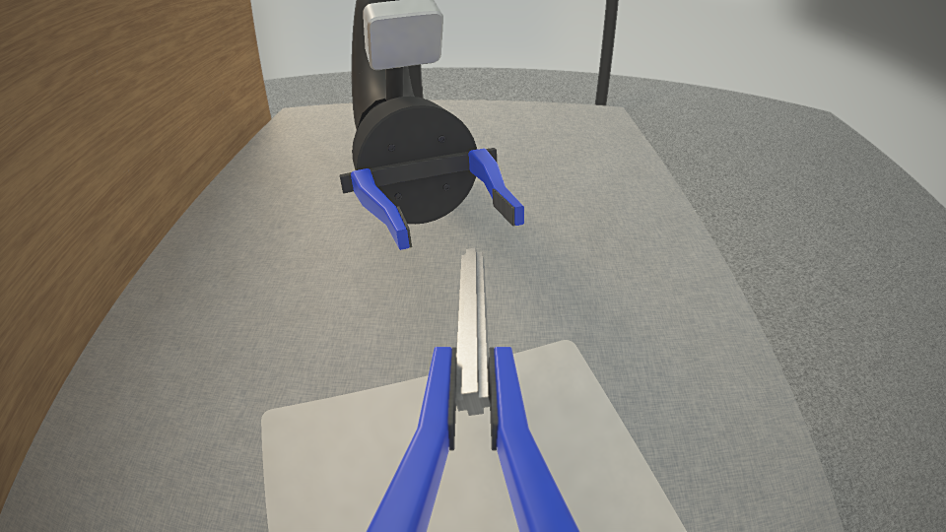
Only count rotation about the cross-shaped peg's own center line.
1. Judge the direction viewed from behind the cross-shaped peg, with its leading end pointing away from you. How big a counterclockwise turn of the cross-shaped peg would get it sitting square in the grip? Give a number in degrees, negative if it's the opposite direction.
-12
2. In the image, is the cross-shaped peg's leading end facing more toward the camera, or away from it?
Away
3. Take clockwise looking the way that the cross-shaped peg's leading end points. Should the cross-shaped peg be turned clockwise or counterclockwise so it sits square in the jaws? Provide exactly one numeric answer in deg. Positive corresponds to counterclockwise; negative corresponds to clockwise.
-12
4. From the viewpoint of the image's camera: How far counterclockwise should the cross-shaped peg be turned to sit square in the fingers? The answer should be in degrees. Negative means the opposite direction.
-12
